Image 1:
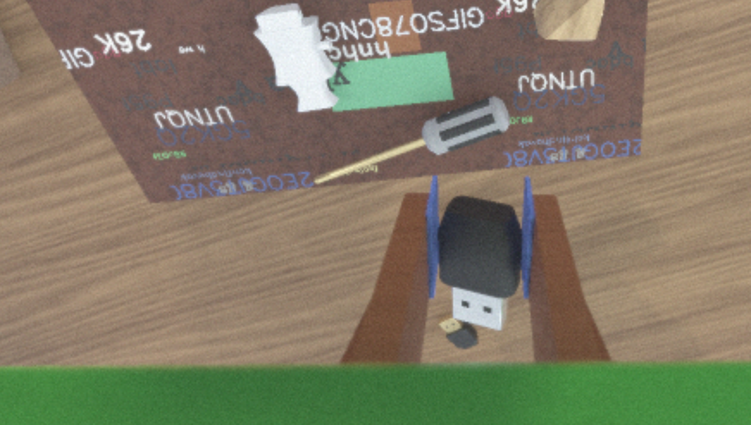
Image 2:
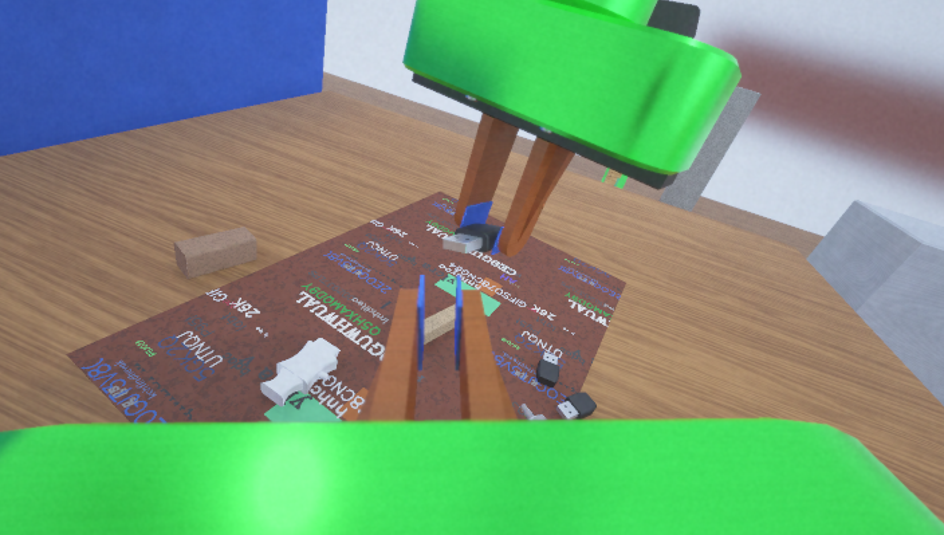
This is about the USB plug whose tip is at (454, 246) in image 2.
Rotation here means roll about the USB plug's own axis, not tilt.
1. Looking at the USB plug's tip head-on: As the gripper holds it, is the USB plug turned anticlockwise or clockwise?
anticlockwise

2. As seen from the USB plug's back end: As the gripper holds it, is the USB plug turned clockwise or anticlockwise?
clockwise

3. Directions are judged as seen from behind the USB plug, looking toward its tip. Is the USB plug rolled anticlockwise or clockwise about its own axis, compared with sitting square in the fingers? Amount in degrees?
19° clockwise

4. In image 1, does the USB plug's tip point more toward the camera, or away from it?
away

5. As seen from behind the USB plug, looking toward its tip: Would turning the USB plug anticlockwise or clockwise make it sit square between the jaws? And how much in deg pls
19° anticlockwise
